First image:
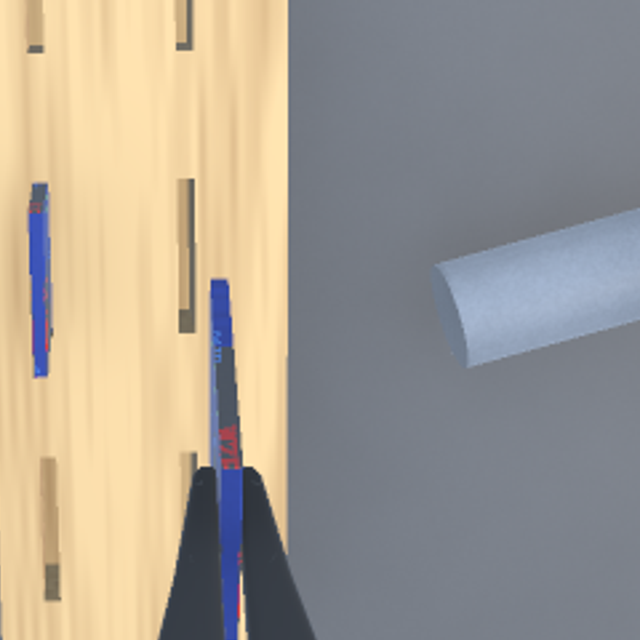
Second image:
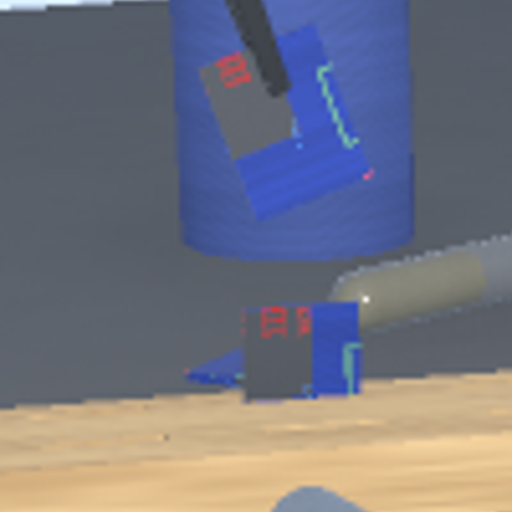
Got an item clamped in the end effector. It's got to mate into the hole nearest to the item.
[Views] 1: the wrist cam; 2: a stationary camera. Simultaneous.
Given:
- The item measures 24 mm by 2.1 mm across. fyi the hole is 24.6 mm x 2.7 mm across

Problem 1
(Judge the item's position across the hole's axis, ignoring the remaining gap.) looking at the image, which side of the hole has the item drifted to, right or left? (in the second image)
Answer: left

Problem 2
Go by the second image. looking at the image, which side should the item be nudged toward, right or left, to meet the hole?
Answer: right

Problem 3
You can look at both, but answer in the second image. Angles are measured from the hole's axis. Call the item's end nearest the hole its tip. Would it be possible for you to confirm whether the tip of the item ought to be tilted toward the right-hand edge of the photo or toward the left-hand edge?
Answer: It ought to be tilted toward the left-hand edge.

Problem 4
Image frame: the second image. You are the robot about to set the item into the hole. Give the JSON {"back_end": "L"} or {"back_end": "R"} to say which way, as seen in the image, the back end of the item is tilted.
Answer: {"back_end": "L"}
